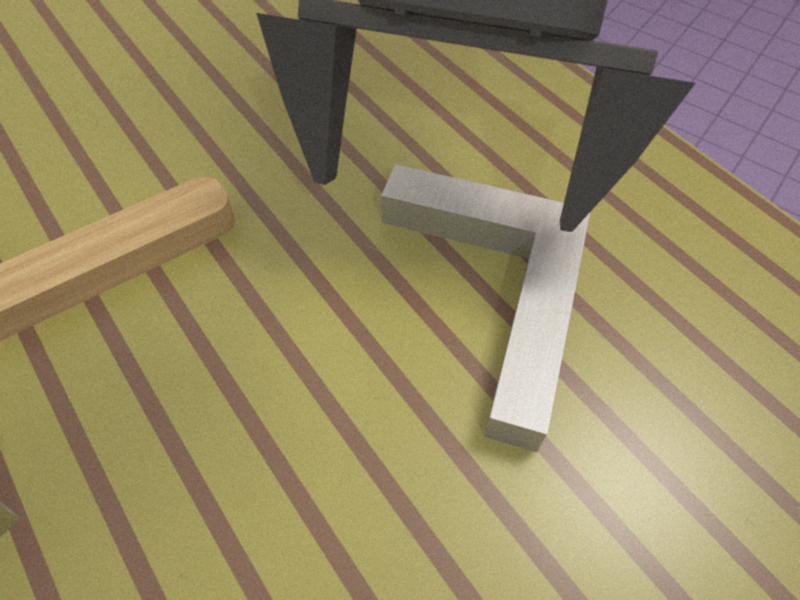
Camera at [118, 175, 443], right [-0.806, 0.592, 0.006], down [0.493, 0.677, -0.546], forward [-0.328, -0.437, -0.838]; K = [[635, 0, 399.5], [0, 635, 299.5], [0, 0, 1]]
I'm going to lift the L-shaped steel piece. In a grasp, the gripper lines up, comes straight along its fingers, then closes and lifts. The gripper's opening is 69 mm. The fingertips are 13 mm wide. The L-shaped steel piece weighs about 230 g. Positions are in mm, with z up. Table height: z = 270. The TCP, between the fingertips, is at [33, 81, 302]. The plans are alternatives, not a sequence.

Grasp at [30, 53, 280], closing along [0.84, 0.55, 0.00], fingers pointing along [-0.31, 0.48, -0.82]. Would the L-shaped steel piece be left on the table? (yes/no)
no

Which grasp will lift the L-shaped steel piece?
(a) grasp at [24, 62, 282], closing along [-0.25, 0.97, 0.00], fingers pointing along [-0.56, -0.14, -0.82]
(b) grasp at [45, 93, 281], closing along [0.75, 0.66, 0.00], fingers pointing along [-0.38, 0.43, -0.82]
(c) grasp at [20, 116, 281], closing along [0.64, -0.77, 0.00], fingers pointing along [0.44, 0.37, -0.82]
(c)

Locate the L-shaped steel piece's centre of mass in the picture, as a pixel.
[507, 271]

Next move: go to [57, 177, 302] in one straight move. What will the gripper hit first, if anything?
Nothing

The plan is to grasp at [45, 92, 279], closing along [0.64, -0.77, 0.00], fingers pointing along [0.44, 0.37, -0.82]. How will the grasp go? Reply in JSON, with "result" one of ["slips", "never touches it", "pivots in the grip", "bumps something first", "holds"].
{"result": "bumps something first"}

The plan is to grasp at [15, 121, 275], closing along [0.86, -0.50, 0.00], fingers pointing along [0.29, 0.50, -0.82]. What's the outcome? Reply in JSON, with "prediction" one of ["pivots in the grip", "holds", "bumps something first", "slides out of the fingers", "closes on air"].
{"prediction": "holds"}

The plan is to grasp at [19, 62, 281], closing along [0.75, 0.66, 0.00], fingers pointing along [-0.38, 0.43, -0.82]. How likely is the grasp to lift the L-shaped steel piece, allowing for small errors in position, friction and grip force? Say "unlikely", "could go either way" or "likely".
likely

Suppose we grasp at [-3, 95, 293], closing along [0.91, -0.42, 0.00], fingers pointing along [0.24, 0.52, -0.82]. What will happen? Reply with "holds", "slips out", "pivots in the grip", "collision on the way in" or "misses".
misses

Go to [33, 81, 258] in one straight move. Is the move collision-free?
No
